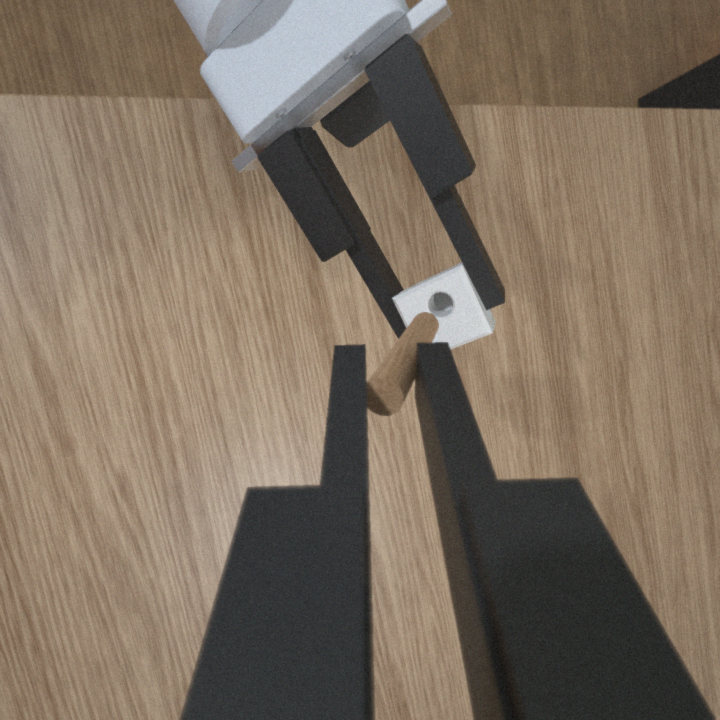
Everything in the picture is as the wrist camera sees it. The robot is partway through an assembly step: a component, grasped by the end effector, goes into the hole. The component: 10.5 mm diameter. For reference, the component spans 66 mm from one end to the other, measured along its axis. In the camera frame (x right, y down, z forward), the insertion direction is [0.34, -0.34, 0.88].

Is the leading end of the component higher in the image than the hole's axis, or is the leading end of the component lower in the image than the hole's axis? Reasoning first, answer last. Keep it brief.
Tip at (425, 325), hole at (440, 305)
Gap along the axis ≈ 29.6 mm
Pushed straight in, it lands at (440, 308)
Its miss has a component of 2.8 px down in the image
Scale that way ≈ 2.2 px/mm
Offset = 2.8 / 2.2 = 1.3 mm
So: Lower

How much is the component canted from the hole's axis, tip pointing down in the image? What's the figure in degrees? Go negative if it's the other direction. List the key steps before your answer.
Tip at (425, 325)
50 mm back along its center line: (397, 372)
If it were straight, that would be at (385, 370)
The difference has a component of 0.6 px down in the image
At about 3.28 px/mm, that's 0.6 / 3.28 = 0.2 mm
Its back end leans asin(0.2 / 50) = 0° that way
So: 0
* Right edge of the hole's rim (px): (452, 306)
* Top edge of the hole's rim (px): (440, 292)
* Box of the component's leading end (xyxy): [412, 312, 438, 338]
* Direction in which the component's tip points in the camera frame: [0.28, -0.35, 0.90]
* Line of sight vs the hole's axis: 17°
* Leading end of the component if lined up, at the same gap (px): (425, 322)
